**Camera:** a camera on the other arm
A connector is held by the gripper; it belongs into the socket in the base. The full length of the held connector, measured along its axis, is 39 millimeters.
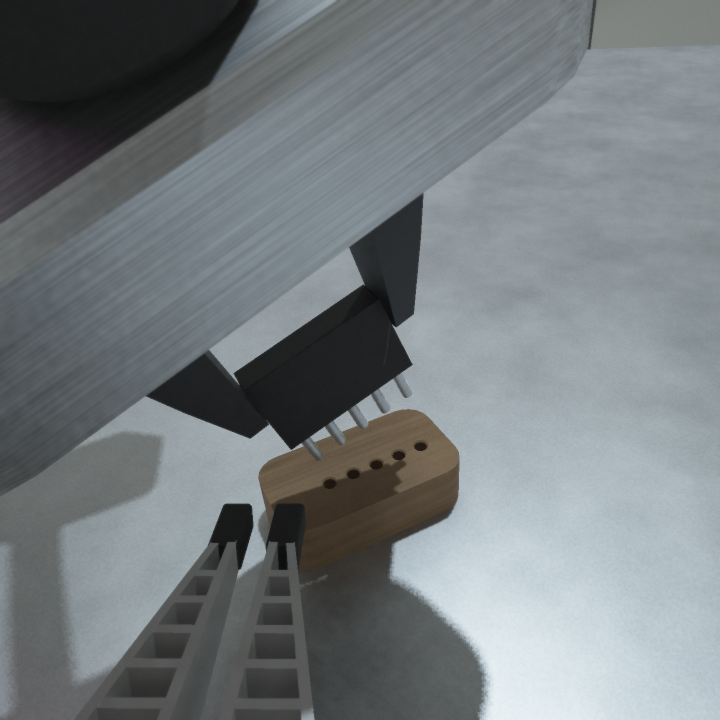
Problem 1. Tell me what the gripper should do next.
Tilt the connector's tail end 19° right and 9° away from the camera, pivoting on its lower end. Move the connector 2.9 mm right and 1.0 mm away from the camera. Then push it straight in.
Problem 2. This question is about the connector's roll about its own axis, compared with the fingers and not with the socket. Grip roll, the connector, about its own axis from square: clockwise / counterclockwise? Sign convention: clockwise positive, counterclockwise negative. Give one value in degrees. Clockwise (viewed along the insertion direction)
4
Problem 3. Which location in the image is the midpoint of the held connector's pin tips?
(363, 424)
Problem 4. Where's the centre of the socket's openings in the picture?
(376, 463)
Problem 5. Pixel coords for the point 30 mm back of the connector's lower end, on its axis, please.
(320, 358)
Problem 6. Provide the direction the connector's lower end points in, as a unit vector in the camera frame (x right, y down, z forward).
[0.39, 0.65, 0.66]
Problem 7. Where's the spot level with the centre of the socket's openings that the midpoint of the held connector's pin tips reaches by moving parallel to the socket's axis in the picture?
(367, 466)
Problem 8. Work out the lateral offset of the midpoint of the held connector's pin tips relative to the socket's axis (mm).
3.0 mm
